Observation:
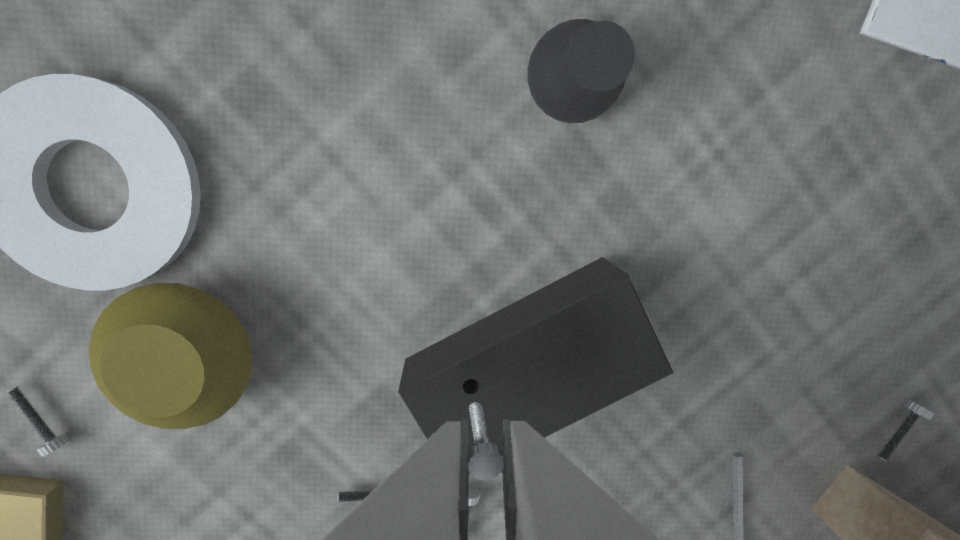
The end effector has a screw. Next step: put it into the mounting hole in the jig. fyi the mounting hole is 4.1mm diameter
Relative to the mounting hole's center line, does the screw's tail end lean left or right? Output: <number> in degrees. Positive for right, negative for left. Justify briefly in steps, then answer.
Leading end at (475, 407)
10 mm back along its center line: (480, 434)
If it were straight, that would be at (477, 430)
The difference has a component of 2.4 px right
At about 4.82 px/mm, that's 2.4 / 4.82 = 0.5 mm
Its tail end leans asin(0.5 / 10) = 3° that way, so its leading end points left
So: +3

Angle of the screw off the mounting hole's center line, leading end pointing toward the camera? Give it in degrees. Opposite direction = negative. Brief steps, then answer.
Leading end at (475, 407)
10 mm back along its center line: (480, 434)
If it were straight, that would be at (477, 430)
The difference has a component of 5.0 px away from the camera
At about 4.37 px/mm, that's 5.0 / 4.37 = 1.1 mm
Its tail end leans asin(1.1 / 10) = 6° that way, so its leading end points toward the camera
So: +6

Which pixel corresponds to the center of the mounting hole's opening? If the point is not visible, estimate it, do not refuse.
(470, 386)

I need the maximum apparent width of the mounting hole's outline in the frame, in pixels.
17 px

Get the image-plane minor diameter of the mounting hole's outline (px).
15 px

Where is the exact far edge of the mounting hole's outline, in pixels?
(471, 394)

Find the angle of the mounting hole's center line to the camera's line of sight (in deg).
25 deg

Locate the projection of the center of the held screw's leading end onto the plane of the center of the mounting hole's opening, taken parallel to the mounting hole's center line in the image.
(473, 387)
